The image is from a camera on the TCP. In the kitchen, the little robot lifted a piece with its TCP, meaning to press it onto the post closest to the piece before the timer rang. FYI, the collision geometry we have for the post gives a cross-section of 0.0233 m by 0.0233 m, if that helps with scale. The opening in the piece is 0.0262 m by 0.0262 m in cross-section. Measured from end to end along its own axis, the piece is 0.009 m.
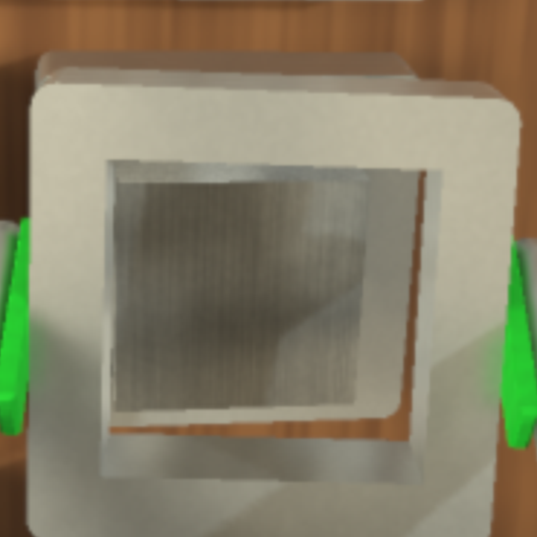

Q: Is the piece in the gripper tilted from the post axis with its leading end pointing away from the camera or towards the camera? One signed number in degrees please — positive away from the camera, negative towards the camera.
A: 9
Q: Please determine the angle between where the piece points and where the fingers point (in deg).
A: 34
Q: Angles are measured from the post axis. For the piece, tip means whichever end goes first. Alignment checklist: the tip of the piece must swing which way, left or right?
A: left
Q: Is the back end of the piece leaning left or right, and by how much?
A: Left, 4°
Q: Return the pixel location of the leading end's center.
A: (266, 292)
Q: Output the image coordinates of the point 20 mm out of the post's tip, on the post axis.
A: (271, 403)
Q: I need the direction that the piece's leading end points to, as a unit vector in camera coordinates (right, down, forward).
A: [-0.03, -0.19, 0.98]
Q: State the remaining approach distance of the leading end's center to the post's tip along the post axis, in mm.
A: 10.8 mm
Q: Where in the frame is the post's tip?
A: (240, 298)
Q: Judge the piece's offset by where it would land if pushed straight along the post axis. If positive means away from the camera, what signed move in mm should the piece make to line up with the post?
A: +5.1 mm
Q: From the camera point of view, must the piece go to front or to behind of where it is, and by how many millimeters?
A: To behind, 5.1 mm
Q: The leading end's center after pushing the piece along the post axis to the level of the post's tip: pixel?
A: (249, 243)
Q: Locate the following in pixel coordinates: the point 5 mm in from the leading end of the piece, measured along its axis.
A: (267, 310)
